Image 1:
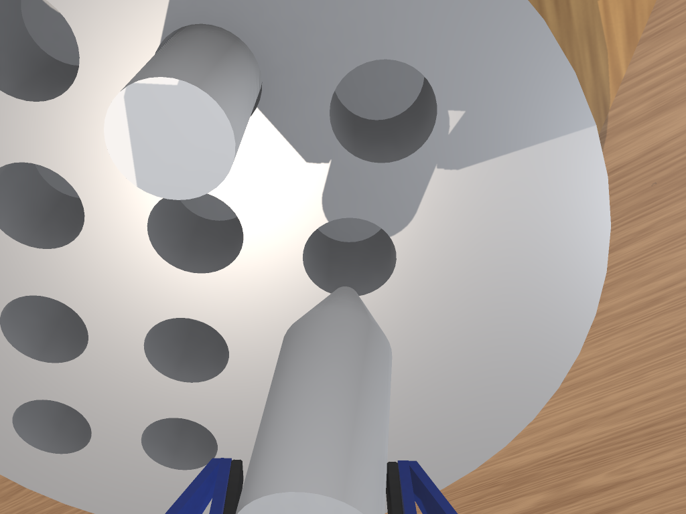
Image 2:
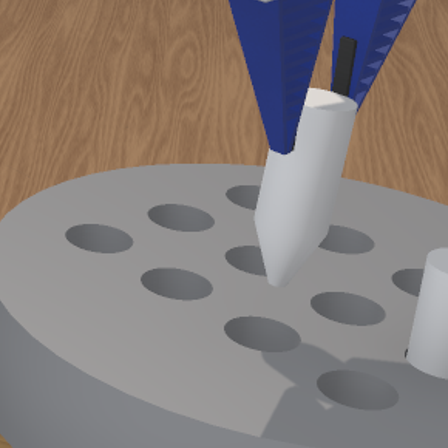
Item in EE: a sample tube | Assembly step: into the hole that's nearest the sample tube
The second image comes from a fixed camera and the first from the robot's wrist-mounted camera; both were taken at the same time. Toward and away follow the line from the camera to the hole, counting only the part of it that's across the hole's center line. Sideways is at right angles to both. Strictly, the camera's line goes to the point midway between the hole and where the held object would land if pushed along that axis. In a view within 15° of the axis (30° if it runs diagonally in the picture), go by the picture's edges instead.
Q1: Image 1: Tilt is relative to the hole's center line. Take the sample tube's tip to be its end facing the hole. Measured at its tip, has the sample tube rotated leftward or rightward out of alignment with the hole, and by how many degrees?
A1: Rightward, 5.1°
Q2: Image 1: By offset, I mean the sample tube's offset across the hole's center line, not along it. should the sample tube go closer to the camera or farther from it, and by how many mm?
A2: farther from the camera, 1.7 mm
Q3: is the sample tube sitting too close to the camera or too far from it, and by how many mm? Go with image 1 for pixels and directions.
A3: too close to the camera, 1.7 mm
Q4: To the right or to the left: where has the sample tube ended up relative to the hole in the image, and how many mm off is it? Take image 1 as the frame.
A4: To the left, 0.9 mm
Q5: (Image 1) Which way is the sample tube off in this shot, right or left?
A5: It's off to the left.
